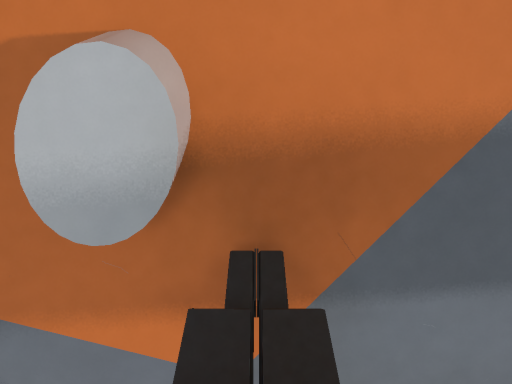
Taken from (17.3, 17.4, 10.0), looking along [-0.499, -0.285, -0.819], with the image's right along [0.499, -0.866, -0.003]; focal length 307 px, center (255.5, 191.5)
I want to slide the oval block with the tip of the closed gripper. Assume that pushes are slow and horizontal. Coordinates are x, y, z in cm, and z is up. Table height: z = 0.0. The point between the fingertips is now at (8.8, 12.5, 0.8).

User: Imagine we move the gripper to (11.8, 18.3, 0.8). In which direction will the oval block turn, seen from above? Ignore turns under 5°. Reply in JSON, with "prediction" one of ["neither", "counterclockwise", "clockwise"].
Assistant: {"prediction": "counterclockwise"}
